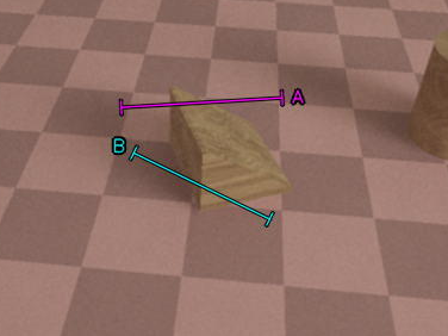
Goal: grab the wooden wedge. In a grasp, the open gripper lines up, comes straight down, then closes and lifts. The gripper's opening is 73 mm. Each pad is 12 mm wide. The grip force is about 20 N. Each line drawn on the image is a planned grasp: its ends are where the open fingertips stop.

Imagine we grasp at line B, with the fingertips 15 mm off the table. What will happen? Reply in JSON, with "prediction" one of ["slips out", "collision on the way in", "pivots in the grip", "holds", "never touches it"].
{"prediction": "slips out"}
